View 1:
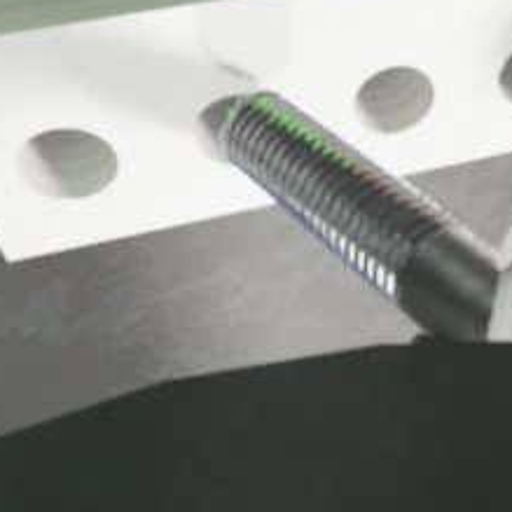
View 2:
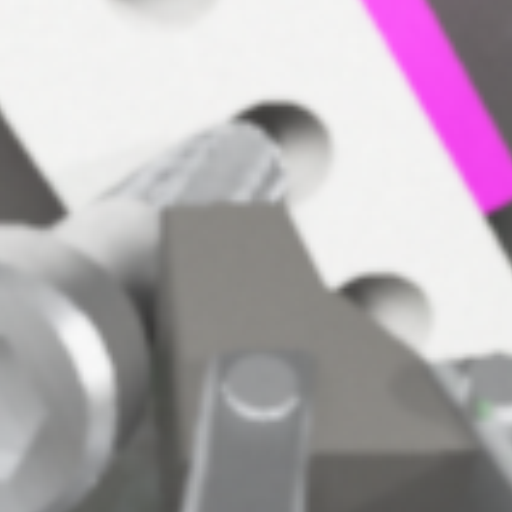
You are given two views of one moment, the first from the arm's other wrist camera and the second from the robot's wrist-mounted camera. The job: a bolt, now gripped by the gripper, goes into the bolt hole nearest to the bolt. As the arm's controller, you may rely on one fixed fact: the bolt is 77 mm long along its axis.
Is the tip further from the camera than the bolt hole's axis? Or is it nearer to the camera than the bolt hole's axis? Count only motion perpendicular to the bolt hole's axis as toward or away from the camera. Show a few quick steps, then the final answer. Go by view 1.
View 1: tip at (261,130), bolt hole at (239,131)
View 2: tip at (229,178), bolt hole at (273,155)
Let g be the gap along the axis, d the offset away from view 1's camera, and s the offset to the right in view 1
s ≈ 2.8 mm
In view 1 it looks 0.5 mm out along the axis: 0.65 g + 0.76 d - 0.01 s = 0.5
In view 2 it looks -4.7 mm across the axis (right is positive): 0.97 d - 0.25 s = -4.7
Solving: g = 5.6 mm, d = -4.1 mm
Answer: Nearer
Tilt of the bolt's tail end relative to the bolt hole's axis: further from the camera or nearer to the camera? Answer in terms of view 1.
Nearer
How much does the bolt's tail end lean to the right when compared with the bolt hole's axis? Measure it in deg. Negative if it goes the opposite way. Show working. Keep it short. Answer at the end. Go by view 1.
Tip at (261,130)
30 mm back along its center line: (389,233)
If it were straight, that would be at (317,296)
The difference has a component of 86.1 px to the right
At about 8.78 px/mm, that's 86.1 / 8.78 = 9.8 mm
Its tail end leans asin(9.8 / 30) = 19° that way, so its tip points to the left
Answer: 19
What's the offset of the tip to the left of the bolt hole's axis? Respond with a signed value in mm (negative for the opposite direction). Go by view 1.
-2.8
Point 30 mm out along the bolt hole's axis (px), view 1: (290,290)
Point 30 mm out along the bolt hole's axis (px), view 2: (317,277)
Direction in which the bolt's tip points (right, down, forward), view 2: [0.32, -0.25, 0.91]
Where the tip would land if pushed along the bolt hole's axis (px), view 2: (223,157)
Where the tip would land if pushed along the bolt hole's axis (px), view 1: (252,103)
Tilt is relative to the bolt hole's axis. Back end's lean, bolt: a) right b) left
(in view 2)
b
